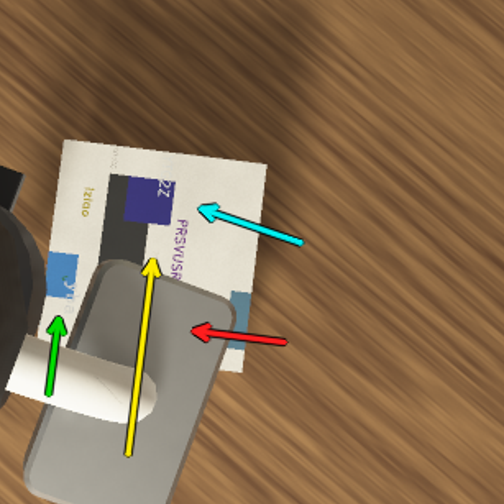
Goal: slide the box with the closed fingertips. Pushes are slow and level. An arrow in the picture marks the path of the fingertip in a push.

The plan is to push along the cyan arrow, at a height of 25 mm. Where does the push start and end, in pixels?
From (300, 242) to (201, 208)

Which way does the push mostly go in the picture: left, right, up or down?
left

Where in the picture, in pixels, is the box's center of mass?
(154, 259)

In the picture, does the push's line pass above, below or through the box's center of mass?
Above it

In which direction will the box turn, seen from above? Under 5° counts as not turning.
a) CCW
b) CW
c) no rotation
a
